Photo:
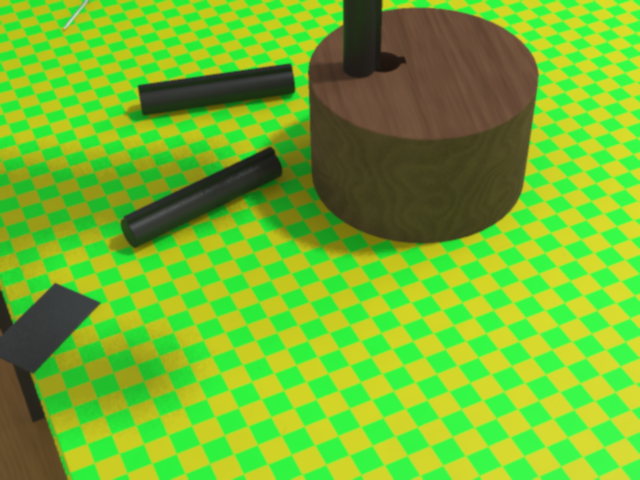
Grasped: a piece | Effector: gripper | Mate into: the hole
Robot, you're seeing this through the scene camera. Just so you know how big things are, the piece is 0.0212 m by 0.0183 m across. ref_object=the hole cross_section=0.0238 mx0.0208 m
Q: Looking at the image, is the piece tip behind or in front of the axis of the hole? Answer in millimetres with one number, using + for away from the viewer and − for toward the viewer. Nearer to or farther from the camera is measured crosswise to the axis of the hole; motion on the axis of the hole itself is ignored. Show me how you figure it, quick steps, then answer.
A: Lower end at (359, 69), hole at (382, 62)
Gap along the axis ≈ 0.2 mm
Pushed straight in, it lands at (359, 69)
Its miss has a component of 7.8 px toward the viewer
Scale that way ≈ 0.99 px/mm
Offset = 7.8 / 0.99 = 7.9 mm
Final answer: -7.9
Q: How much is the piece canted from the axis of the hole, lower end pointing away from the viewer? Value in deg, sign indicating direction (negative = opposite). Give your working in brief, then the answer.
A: If it were straight, the piece would be seen about 55° from end-on
It's seen about 56° from end-on
Its top leans 56 - 55 = 1° away from the viewer, so its lower end points toward the viewer
Final answer: -1
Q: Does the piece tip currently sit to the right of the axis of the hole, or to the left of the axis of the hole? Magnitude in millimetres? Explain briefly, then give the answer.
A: Lower end at (359, 69), hole at (382, 62)
Gap along the axis ≈ 0.2 mm
Pushed straight in, it lands at (359, 69)
Its miss has a component of 23.6 px to the left
Scale that way ≈ 1.74 px/mm
Offset = 23.6 / 1.74 = 13.6 mm
Final answer: left, 13.6 mm
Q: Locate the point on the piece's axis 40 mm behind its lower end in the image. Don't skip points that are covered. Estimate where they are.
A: (359, 7)
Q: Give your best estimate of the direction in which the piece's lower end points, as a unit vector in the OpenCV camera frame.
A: [0.02, 0.73, 0.68]
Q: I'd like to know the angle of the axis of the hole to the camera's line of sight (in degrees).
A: 56°
